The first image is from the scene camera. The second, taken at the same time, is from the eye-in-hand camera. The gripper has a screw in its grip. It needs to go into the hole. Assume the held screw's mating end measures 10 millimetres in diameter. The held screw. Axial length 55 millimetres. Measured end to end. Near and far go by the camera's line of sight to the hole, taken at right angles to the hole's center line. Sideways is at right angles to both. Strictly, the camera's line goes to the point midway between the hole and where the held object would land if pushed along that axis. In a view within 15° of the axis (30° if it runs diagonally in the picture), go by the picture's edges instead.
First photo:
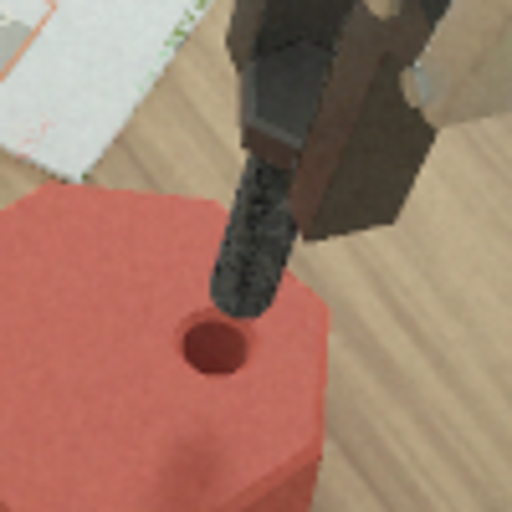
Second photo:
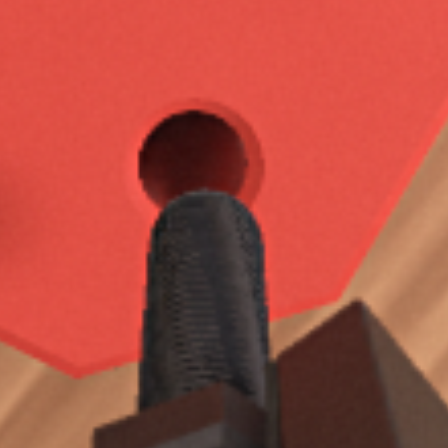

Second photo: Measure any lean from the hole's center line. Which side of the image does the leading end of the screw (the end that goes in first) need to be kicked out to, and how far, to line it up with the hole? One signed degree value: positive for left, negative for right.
8°
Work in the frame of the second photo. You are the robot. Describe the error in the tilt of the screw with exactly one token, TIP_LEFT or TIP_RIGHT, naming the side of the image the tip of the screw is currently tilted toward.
TIP_RIGHT
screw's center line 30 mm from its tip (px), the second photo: (205, 387)
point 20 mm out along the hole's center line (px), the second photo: (220, 226)
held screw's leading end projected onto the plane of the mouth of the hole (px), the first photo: (230, 352)
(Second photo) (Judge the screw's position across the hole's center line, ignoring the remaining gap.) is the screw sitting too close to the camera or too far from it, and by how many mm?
too far from the camera, 2.1 mm
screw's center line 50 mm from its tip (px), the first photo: (300, 112)
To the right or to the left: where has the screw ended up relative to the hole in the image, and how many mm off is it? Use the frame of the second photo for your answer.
To the left, 1.6 mm
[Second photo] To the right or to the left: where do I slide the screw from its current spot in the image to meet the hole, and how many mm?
To the right, 1.6 mm
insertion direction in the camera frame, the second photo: [-0.15, -0.40, 0.91]
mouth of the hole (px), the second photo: (194, 169)
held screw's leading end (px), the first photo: (241, 291)
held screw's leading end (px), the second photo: (206, 241)
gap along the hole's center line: 15.4 mm
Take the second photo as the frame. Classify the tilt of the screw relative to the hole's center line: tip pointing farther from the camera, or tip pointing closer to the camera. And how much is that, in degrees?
closer, 2°
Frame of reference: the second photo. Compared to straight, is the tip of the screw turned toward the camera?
Yes
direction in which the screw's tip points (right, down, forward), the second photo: [-0.03, -0.48, 0.88]
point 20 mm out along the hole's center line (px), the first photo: (229, 264)
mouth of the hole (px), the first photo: (215, 343)
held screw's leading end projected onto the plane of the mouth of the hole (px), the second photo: (187, 196)
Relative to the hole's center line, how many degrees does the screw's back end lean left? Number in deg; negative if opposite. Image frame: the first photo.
-4
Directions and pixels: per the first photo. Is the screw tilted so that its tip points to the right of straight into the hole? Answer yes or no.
no
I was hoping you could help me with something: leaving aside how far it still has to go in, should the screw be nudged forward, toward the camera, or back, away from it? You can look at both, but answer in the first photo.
back
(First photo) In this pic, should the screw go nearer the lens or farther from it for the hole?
Farther
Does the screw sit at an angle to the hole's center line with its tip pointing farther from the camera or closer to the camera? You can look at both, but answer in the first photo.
farther
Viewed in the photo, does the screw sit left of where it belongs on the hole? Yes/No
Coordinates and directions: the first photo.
No
